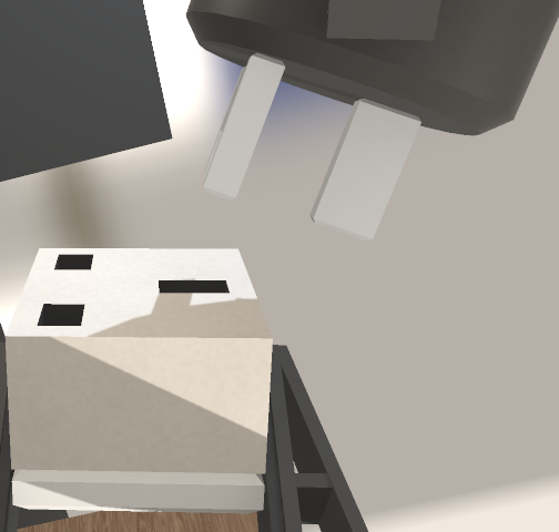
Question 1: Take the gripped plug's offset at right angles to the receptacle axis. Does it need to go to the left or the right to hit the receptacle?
left
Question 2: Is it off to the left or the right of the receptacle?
right
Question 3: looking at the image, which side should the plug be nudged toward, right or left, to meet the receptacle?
left
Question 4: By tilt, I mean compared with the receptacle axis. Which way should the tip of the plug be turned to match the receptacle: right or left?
Right
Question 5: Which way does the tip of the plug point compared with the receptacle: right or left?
Left
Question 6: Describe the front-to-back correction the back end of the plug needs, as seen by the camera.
Leaning toward the camera
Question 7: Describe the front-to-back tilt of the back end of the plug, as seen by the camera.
Leaning away from the camera
